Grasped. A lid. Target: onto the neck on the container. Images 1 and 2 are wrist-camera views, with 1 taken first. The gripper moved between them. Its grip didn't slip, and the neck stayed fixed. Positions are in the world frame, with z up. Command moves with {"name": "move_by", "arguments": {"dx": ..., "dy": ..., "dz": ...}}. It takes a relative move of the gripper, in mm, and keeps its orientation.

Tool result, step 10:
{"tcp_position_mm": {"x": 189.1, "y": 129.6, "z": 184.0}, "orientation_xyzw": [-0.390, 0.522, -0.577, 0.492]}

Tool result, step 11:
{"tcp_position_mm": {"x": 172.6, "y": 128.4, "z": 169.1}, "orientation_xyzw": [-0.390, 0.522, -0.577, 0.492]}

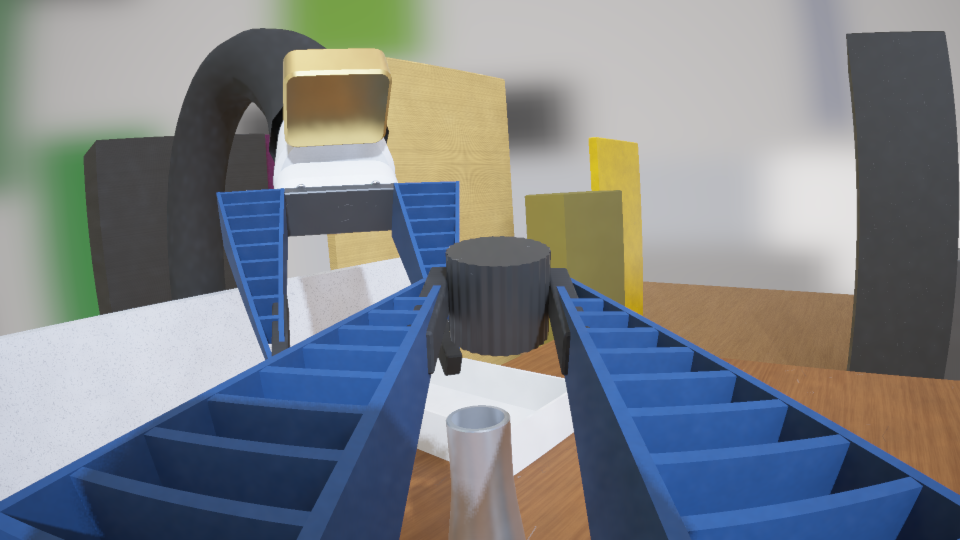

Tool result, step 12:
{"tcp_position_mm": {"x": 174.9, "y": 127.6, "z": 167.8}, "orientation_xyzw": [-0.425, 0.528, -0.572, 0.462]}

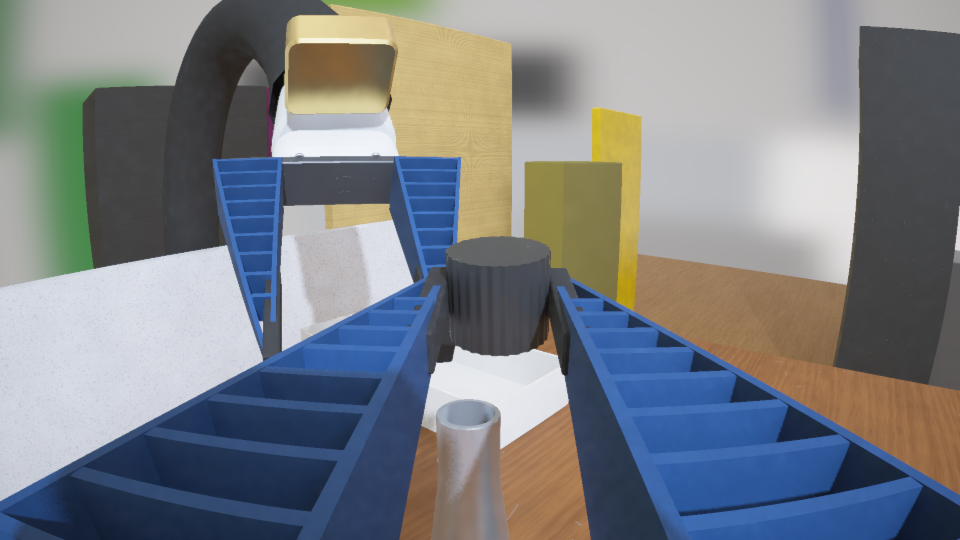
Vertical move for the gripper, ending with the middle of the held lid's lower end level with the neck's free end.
{"name": "move_by", "arguments": {"dx": 0.0, "dy": 0.0, "dz": -21.2}}
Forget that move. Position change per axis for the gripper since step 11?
{"x": 2.3, "y": -0.8, "z": -1.3}
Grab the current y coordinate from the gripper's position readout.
127.6 mm
